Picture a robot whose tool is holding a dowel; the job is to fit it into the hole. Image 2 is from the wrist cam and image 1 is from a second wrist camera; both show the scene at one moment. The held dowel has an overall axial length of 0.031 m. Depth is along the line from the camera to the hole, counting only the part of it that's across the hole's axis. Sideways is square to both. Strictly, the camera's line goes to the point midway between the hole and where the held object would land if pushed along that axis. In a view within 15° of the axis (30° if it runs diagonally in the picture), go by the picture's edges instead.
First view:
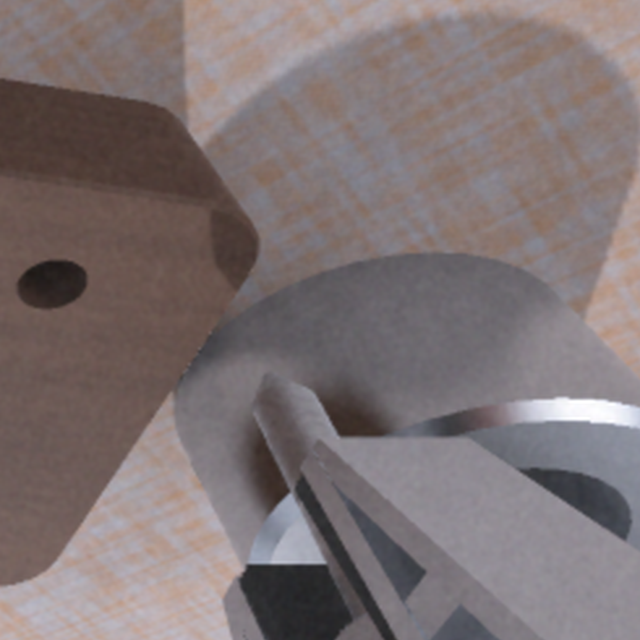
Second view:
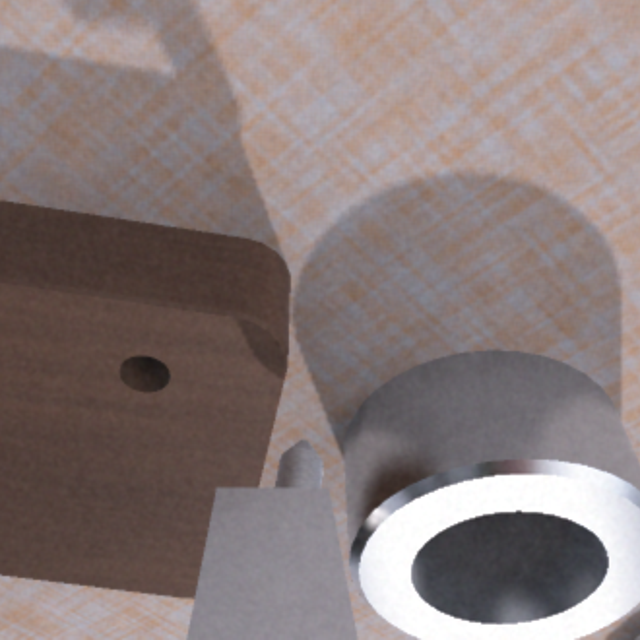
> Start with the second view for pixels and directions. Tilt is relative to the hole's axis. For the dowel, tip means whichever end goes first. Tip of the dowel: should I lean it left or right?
Left.
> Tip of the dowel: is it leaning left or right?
Right.
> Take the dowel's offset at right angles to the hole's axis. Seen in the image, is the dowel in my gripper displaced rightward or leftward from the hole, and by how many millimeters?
Rightward, 18.1 mm
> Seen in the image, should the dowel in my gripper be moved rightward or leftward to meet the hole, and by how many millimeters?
Leftward, 18.1 mm
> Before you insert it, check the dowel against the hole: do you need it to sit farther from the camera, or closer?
Closer
